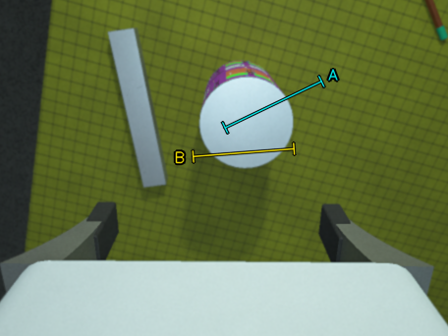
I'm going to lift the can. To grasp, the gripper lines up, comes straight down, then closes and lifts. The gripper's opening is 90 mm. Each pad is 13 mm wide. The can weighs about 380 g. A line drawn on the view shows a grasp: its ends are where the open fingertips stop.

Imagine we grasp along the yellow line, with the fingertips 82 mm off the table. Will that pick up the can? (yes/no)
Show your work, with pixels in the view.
Open fingertips: [193, 156] and [293, 148]
Way in: clear.
The fingers overlap it by 28 mm from their tips.
They meet a corner or a slope.
That's too steep for friction to hold.
Answer: no
